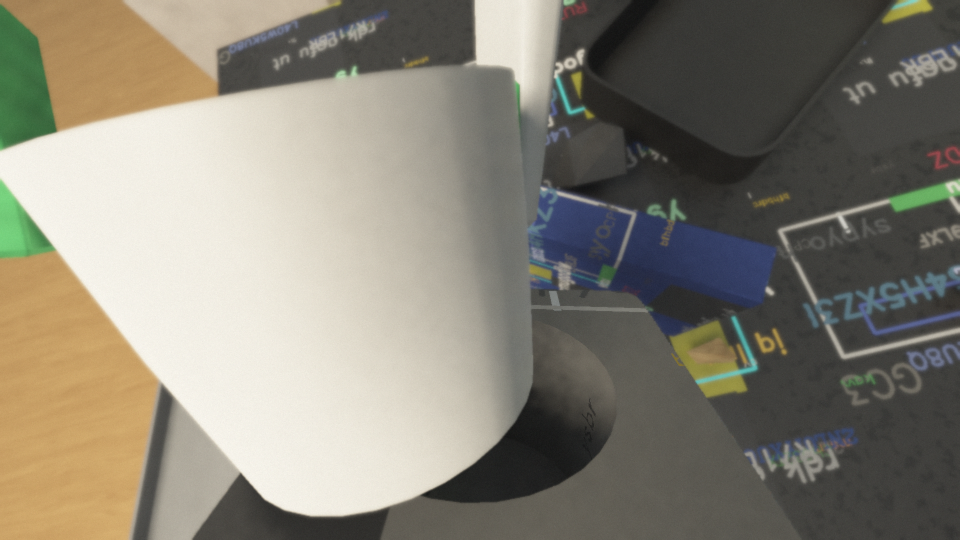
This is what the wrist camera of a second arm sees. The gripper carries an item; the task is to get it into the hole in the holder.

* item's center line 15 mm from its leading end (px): (352, 255)
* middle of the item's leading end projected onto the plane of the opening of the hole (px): (399, 409)
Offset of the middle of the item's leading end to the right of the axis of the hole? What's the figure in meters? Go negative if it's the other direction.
-0.0094
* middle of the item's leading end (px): (396, 384)
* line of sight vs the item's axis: 57 degrees
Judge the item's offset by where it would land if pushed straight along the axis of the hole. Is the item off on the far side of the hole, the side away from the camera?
No
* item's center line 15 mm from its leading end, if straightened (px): (382, 254)
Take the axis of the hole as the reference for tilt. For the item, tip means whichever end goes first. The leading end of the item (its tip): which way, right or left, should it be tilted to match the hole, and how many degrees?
Left, 11°
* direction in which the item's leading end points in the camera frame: [0.19, 0.91, 0.37]
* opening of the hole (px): (477, 377)
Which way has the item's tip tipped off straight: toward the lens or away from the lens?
Toward the lens, by 3°.
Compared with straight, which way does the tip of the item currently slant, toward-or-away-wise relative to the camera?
Toward the camera
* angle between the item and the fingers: 16 degrees
